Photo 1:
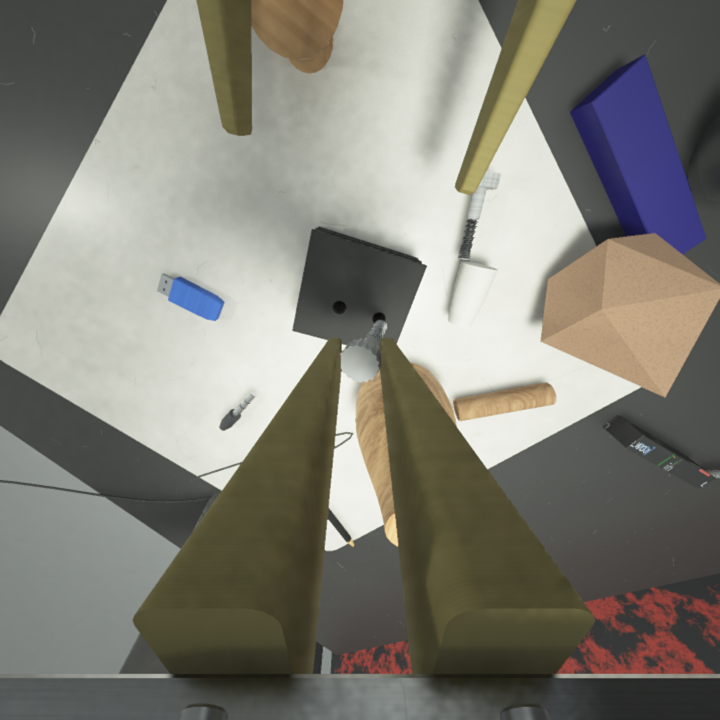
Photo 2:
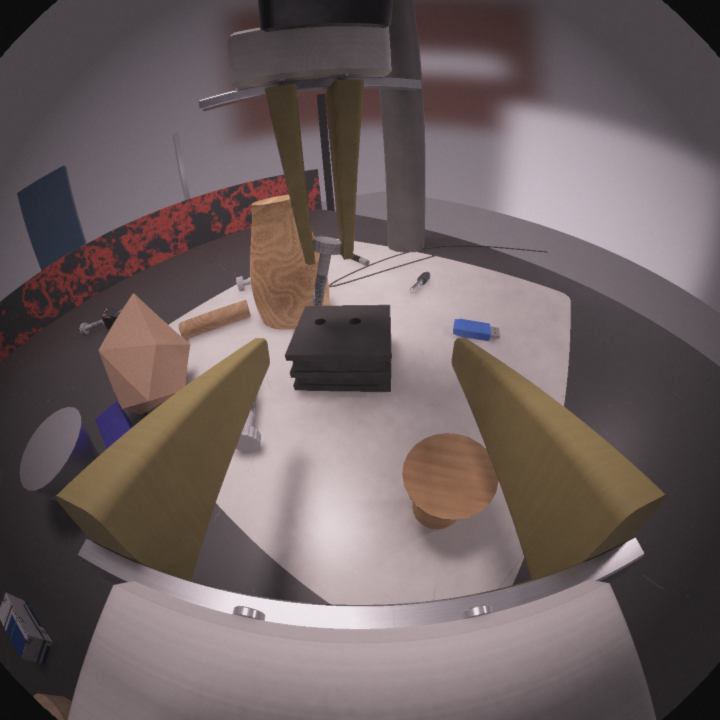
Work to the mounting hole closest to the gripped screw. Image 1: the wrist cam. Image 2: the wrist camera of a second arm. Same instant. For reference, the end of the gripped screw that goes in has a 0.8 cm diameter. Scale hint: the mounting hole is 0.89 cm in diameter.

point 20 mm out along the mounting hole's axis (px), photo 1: (381, 330)
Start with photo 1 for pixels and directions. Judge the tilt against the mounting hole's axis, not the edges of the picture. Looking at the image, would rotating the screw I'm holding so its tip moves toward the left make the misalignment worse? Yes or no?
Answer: No
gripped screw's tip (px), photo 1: (380, 326)
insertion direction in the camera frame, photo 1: [0.00, -0.47, 0.88]
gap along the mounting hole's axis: 15.5 mm
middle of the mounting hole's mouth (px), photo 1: (379, 318)
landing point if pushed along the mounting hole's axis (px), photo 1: (379, 317)
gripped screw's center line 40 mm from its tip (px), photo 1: (363, 356)
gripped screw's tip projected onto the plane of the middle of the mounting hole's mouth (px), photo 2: (320, 322)
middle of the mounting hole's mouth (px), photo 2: (320, 321)
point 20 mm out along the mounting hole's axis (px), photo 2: (316, 298)
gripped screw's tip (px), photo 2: (317, 304)
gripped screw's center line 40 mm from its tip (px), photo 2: (326, 251)
